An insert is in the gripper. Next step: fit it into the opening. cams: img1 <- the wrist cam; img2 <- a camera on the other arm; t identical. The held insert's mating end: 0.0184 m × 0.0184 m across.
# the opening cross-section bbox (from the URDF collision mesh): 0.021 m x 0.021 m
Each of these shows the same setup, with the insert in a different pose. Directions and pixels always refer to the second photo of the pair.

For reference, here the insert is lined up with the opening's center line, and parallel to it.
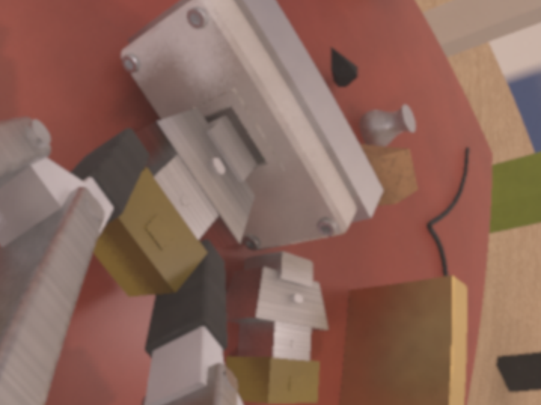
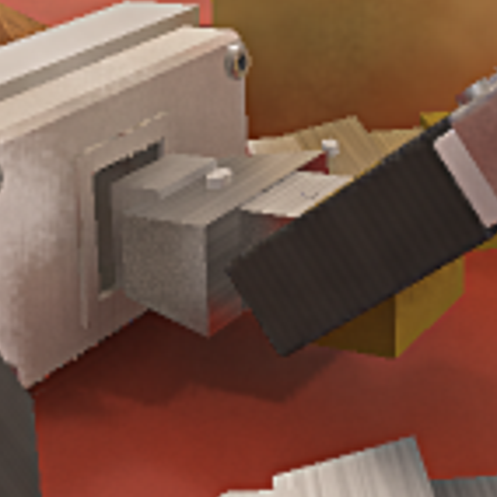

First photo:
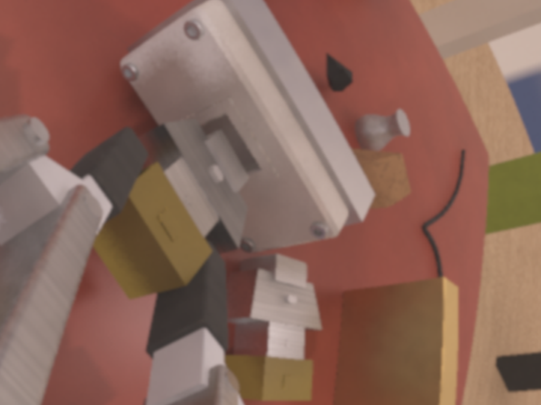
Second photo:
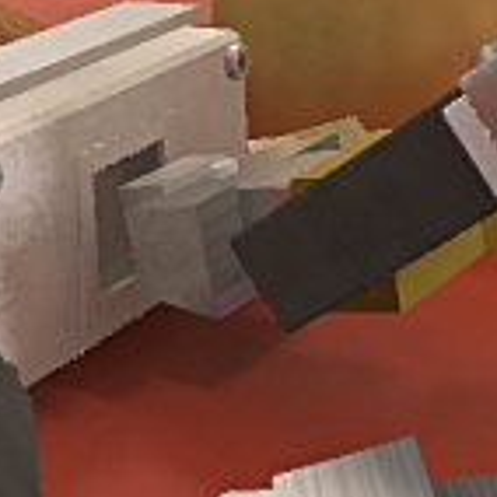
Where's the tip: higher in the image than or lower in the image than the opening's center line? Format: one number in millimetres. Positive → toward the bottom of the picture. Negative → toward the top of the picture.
0.3
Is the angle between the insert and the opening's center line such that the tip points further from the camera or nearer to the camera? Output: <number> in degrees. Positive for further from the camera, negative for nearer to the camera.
9
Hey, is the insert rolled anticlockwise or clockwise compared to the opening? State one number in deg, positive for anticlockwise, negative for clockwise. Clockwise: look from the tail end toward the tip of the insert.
0
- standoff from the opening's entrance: 4.4 mm

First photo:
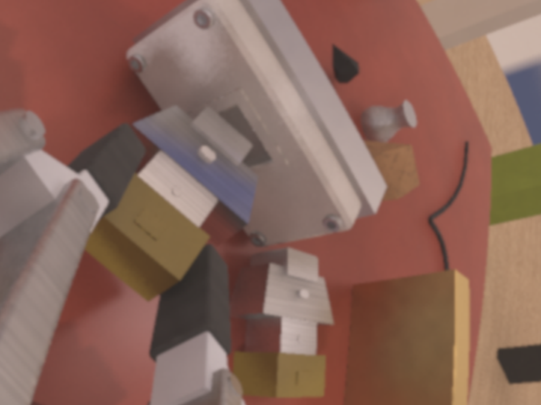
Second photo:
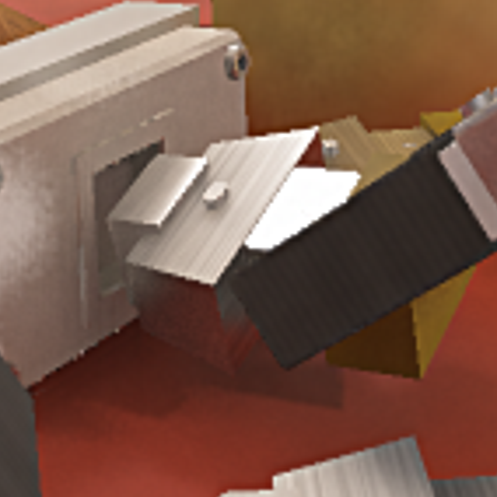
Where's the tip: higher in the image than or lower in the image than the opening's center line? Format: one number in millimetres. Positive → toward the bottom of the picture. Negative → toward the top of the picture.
1.8
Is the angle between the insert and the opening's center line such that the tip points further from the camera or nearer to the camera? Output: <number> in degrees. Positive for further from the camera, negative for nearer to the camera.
-3
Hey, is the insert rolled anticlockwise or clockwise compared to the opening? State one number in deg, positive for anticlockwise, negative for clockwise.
18
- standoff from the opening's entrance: 4.3 mm
